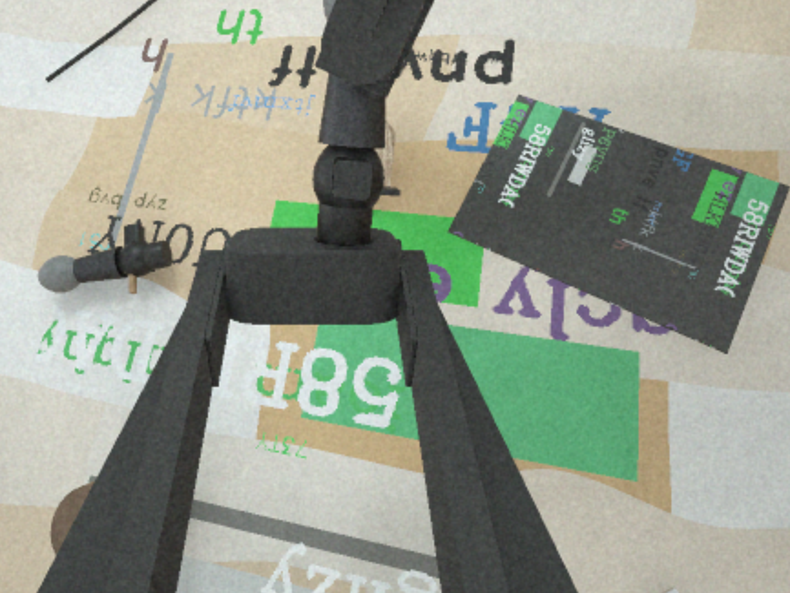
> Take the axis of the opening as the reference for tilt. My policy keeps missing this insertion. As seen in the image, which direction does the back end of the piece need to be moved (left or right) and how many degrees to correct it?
Left, 4 degrees

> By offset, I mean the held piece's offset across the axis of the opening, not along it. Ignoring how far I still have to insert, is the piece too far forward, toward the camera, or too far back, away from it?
It's too far forward.
